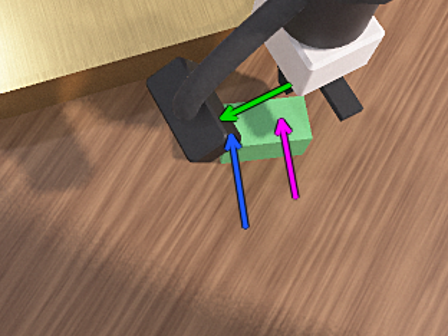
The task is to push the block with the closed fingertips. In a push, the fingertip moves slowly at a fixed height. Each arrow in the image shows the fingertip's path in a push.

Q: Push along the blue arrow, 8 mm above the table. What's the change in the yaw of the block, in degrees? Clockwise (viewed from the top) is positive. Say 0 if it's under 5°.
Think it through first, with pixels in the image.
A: The push goes from (245, 226) to (231, 136).
In the image, it goes mostly up.
The center of mass is at (261, 130). Projected to the push's height, it's at (260, 134).
The push's line passes left of the center of mass.
Pushing up, left of the center of mass, turns it clockwise.
Answer: 44
